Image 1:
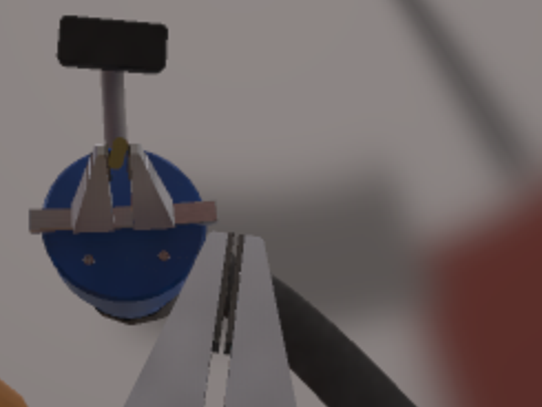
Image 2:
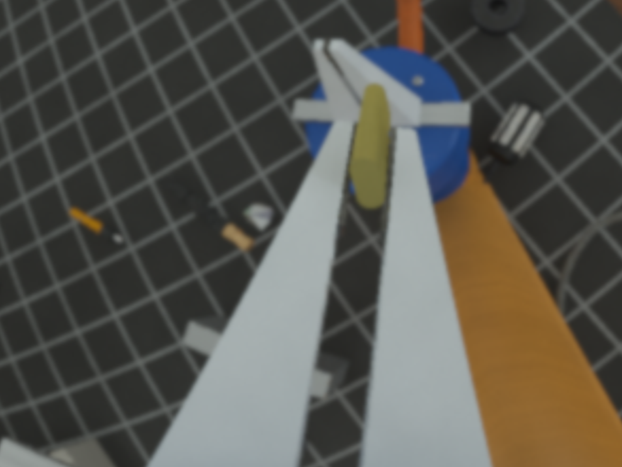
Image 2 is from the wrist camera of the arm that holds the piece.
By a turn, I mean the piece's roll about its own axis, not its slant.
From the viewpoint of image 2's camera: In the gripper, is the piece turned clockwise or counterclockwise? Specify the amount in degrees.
counterclockwise, 18°

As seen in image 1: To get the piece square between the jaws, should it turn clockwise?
no

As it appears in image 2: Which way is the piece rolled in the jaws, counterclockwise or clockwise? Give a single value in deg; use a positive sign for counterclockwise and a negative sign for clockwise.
18
